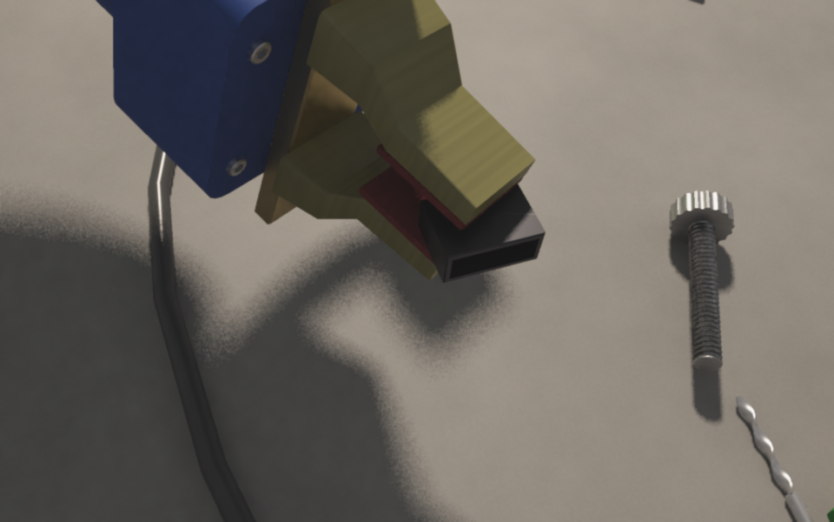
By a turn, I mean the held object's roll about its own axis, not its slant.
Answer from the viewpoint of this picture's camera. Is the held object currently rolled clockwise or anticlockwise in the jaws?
Anticlockwise
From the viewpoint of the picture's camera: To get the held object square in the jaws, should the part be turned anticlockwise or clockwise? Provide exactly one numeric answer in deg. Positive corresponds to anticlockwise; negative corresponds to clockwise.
-13
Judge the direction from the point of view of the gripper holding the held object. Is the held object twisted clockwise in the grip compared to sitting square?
Yes
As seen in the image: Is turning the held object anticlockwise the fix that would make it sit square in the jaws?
No
